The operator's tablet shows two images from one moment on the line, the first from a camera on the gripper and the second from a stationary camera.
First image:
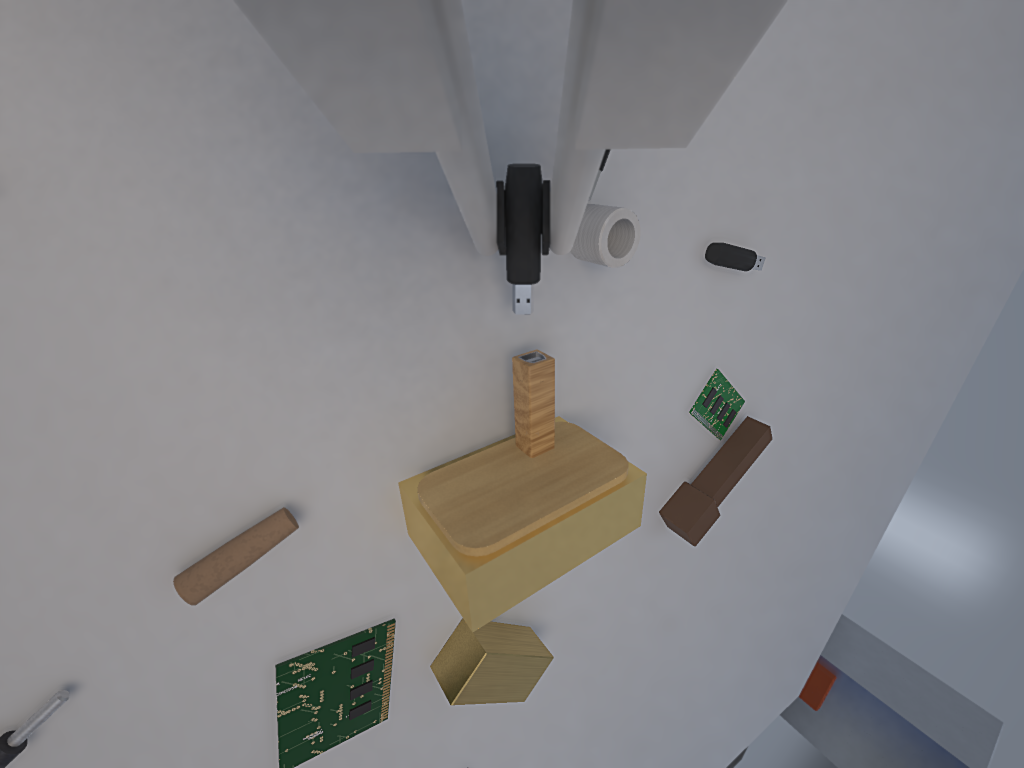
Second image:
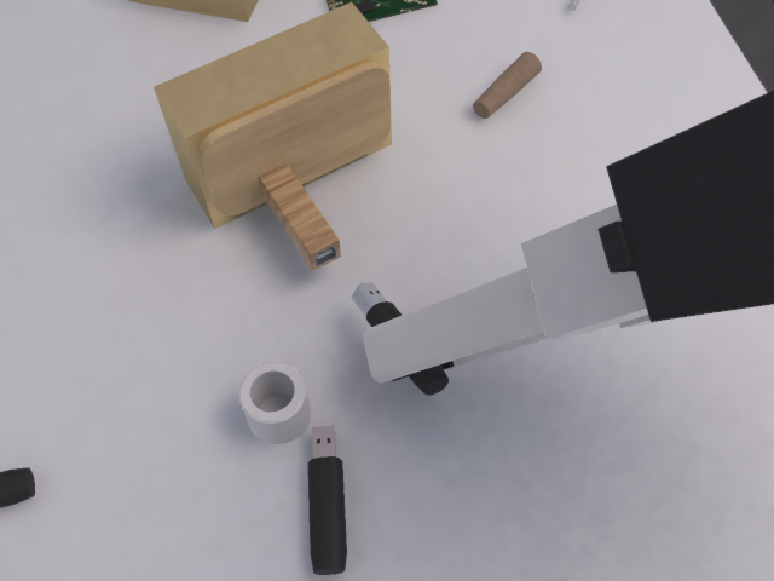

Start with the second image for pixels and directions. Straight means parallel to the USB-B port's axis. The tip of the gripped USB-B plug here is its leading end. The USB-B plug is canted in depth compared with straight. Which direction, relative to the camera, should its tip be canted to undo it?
Toward the camera
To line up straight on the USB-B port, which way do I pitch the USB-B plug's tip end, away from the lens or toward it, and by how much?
Toward the lens, 5°
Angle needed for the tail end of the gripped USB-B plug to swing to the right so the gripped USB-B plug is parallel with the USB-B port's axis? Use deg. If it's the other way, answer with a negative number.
-3
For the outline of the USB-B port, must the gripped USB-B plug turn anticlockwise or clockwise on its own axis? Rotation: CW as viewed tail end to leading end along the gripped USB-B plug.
anticlockwise
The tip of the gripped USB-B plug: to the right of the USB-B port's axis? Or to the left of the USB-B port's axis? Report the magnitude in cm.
0.44 cm right
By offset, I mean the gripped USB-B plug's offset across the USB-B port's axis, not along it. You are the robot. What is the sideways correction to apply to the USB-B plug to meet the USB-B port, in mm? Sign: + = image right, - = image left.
-4.4 mm
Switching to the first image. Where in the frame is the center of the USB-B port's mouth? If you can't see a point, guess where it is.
(533, 357)
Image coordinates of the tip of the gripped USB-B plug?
(523, 311)
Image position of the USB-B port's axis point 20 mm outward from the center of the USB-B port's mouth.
(532, 310)
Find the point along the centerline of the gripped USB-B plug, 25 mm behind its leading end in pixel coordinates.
(523, 244)
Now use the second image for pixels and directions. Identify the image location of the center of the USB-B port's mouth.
(325, 255)
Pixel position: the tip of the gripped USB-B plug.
(362, 289)
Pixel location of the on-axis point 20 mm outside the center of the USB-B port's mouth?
(351, 293)
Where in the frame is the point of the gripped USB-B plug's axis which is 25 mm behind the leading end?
(397, 335)
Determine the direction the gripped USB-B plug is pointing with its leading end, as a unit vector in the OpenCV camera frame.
[-0.53, -0.67, 0.52]
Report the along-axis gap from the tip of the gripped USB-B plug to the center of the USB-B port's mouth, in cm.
2.07
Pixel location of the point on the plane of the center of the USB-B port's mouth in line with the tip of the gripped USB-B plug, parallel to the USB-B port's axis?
(335, 250)
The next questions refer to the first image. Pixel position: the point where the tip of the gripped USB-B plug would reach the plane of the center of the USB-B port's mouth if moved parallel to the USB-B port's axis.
(524, 360)
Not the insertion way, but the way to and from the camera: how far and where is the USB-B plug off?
2.8 mm too close to the camera
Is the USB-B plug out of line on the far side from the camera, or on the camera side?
On the camera side, 2.8 mm.
